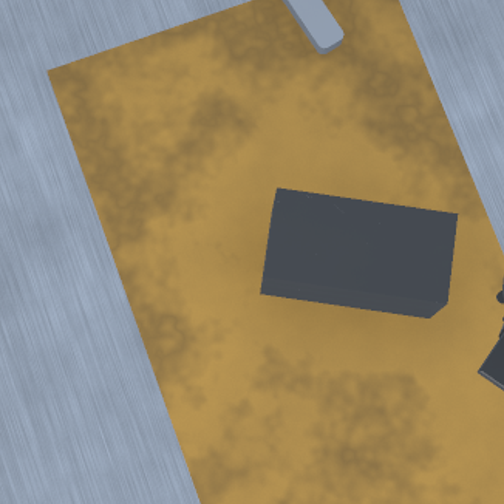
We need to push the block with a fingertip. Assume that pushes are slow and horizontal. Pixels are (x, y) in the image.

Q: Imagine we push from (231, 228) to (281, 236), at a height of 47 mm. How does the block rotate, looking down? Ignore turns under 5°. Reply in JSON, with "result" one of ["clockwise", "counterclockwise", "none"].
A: {"result": "none"}
